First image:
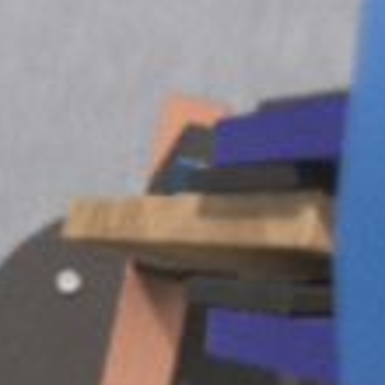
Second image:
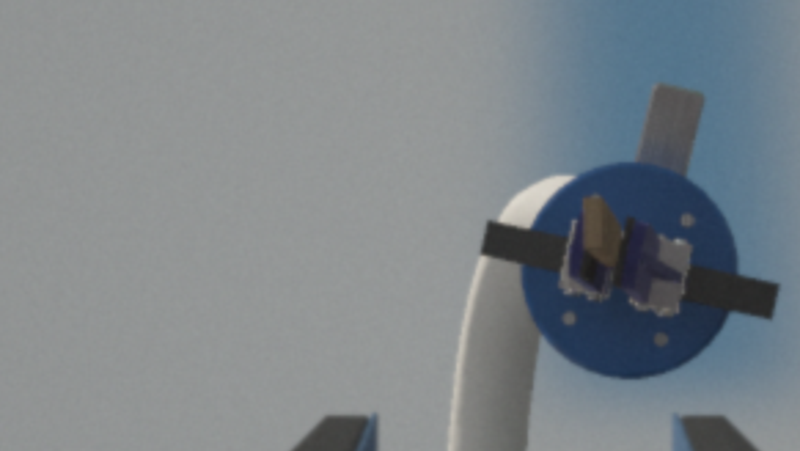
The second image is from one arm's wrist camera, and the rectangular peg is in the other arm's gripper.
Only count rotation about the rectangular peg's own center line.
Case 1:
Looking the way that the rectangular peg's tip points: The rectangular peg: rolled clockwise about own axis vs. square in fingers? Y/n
Yes
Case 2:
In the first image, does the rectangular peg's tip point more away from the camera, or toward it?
Away
